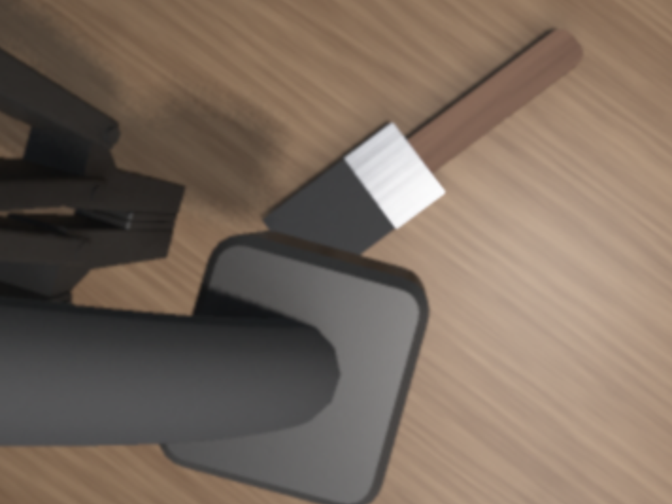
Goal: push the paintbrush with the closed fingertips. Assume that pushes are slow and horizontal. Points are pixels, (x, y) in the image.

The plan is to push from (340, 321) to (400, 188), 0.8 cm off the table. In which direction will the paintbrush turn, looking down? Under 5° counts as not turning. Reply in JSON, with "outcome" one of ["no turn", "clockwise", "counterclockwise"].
{"outcome": "clockwise"}
